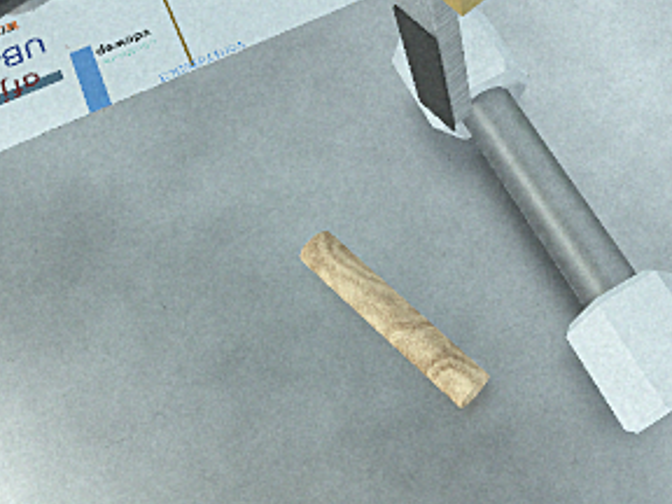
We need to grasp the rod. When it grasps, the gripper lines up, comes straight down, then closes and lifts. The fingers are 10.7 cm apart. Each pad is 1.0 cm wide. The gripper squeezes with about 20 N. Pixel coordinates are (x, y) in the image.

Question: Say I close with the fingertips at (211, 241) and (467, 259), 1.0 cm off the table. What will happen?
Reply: It slips out as the fingers close.
